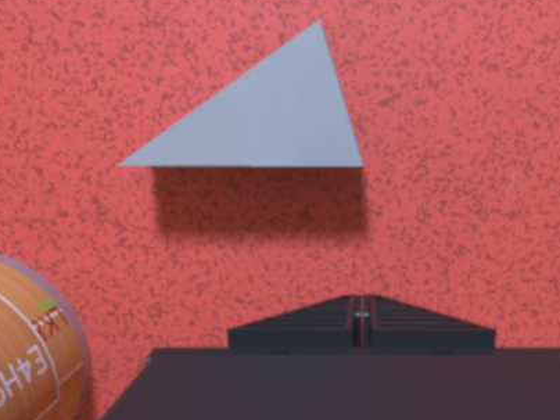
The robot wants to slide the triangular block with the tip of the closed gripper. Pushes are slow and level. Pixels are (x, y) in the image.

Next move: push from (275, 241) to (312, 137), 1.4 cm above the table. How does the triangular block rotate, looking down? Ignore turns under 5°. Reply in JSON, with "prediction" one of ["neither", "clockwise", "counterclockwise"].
{"prediction": "counterclockwise"}
